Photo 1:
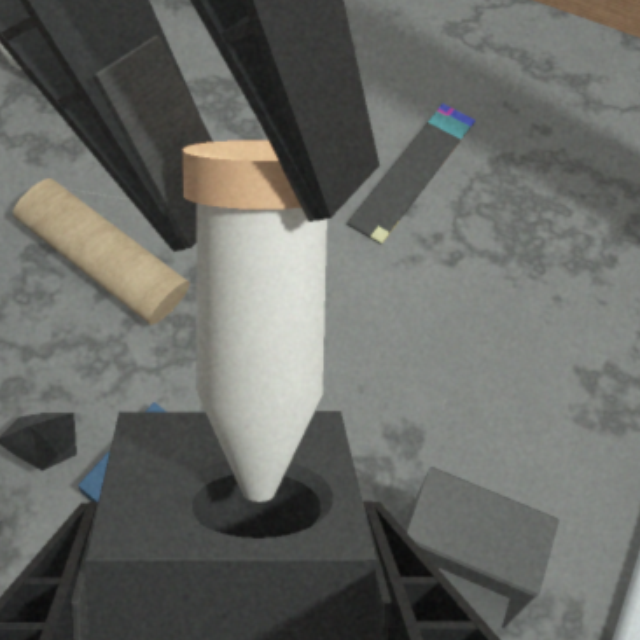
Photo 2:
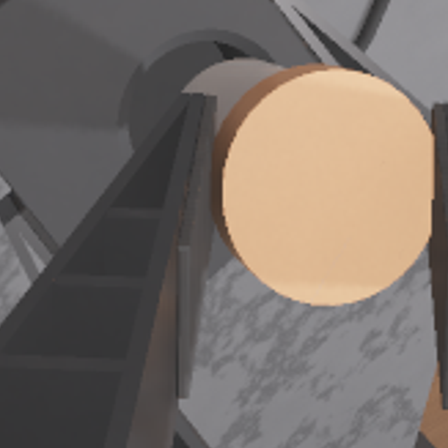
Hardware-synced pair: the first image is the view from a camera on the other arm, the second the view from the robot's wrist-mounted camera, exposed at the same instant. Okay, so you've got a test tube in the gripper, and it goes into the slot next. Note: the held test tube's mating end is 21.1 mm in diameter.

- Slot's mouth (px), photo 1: (256, 494)
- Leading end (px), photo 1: (258, 494)
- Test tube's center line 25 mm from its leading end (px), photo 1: (260, 356)
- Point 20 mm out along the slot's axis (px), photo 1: (257, 388)
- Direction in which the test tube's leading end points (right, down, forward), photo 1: [0.00, 0.98, 0.22]
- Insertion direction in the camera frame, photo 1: [0.01, 0.96, 0.29]
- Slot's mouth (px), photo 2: (206, 119)
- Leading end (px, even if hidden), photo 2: (210, 120)
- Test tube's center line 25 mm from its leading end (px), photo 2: (254, 144)
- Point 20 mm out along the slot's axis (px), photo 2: (245, 147)
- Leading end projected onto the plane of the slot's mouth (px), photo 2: (209, 120)
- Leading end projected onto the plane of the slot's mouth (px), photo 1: (258, 496)
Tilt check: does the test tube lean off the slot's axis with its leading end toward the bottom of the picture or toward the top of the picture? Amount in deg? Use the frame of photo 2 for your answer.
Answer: Down, 4°
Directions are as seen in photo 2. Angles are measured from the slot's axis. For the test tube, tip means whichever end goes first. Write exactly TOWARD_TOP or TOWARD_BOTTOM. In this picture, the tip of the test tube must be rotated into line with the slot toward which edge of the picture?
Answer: TOWARD_TOP
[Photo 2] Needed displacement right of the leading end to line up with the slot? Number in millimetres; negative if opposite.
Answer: -0.5
